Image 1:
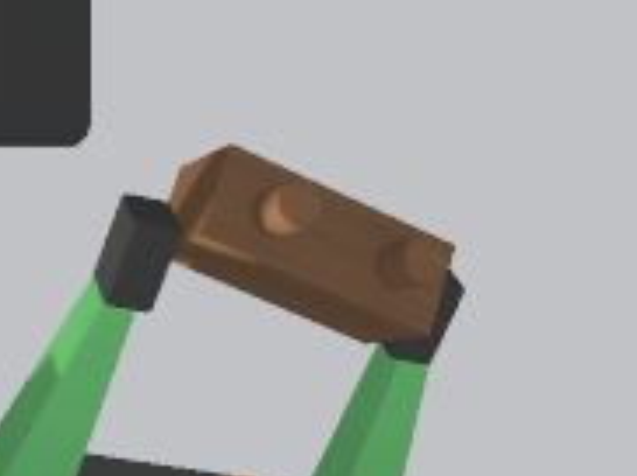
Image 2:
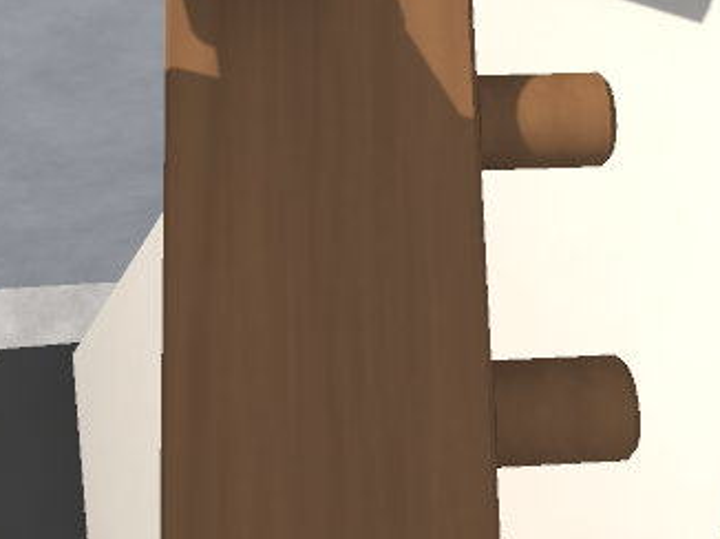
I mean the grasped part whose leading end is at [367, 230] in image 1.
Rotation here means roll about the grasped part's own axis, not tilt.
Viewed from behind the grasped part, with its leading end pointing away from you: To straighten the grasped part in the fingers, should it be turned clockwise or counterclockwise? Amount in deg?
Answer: Clockwise, 12°

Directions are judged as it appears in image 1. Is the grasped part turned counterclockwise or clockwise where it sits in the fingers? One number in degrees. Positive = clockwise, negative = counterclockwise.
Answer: 12

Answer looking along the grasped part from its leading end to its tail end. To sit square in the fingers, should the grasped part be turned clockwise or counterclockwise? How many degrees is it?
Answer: Counterclockwise, 12°
